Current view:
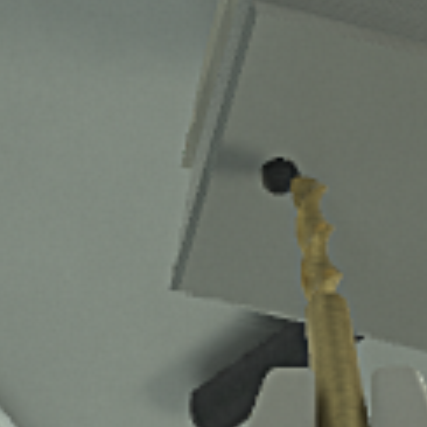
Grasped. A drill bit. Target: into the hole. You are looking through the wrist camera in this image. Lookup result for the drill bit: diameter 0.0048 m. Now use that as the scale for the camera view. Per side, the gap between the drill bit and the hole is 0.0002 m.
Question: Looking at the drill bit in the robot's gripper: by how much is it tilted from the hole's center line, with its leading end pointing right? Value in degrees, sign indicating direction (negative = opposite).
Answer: -3
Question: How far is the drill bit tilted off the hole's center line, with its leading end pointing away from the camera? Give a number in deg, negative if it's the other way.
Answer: 3
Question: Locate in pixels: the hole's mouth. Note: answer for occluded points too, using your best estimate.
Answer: (279, 176)
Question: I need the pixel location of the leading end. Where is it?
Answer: (308, 185)
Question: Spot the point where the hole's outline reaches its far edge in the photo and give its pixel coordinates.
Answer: (279, 194)
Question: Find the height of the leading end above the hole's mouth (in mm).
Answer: 2.8
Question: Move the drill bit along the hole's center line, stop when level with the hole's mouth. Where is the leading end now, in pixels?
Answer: (308, 175)
